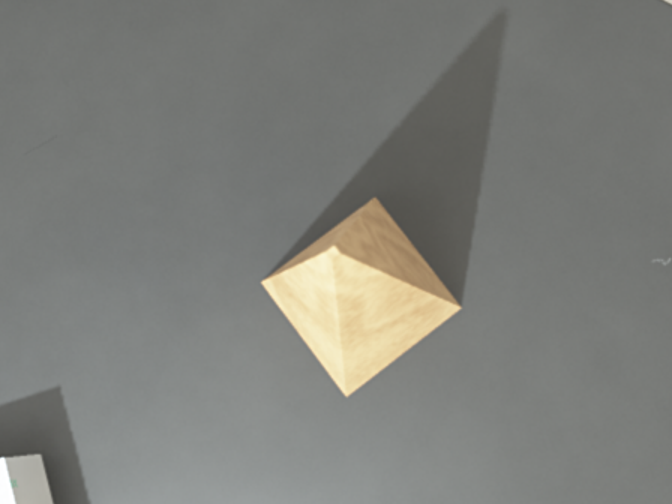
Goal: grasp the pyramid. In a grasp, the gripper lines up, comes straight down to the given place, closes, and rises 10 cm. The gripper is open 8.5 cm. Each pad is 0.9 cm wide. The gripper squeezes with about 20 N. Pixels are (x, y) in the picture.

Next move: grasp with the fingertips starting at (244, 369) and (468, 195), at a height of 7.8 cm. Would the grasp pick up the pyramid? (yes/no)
yes
